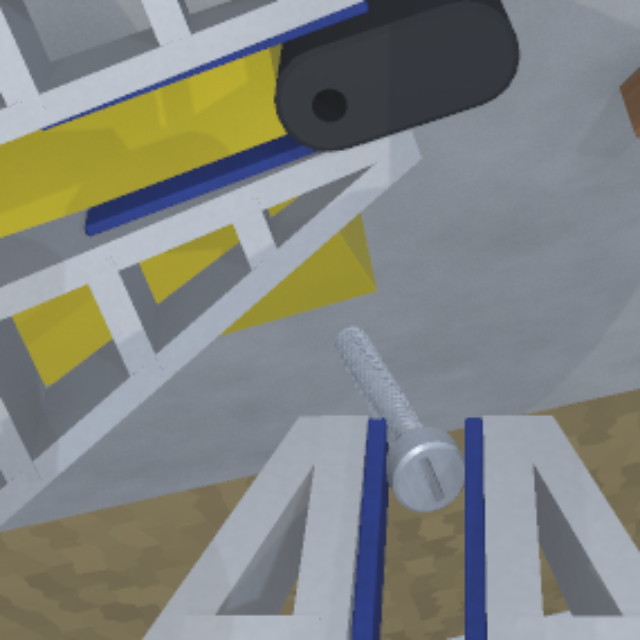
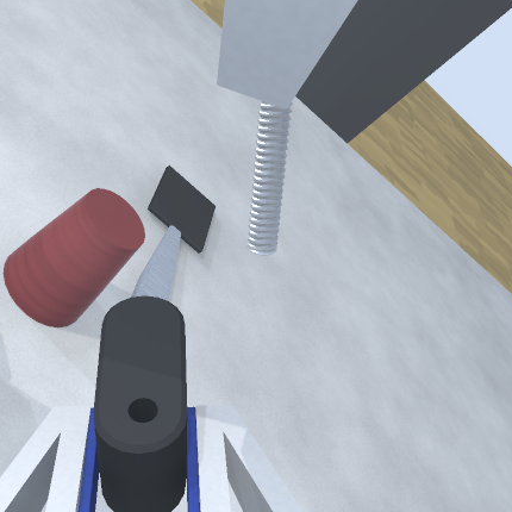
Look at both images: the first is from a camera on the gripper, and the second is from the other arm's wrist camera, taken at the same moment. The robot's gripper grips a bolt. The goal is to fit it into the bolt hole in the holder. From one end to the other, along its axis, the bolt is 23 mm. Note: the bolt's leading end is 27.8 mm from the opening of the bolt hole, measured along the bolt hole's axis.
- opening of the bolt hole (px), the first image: [329, 105]
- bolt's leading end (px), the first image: [350, 341]
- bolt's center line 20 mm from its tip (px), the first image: [418, 457]
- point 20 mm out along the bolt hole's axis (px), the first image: [327, 177]
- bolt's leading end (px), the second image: [261, 249]
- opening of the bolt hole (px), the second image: [143, 410]
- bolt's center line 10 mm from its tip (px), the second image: [271, 150]
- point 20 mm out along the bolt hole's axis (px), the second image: [137, 292]
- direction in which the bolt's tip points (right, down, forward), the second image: [-0.04, 0.91, 0.41]
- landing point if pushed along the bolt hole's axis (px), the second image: [244, 423]
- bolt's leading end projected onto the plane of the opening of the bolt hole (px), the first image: [349, 214]
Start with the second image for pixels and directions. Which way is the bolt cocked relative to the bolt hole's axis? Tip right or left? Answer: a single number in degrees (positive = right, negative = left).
-2
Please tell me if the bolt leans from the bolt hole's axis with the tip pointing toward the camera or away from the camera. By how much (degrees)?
toward, 14 degrees
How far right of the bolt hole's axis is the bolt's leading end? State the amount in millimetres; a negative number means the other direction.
12.3
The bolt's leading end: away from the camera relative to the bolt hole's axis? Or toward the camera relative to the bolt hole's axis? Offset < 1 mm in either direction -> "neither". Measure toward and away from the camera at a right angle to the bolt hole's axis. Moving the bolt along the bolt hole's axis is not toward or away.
toward
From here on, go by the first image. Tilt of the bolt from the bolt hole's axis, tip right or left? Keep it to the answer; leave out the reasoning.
left
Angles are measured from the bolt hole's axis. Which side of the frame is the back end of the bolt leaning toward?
Right
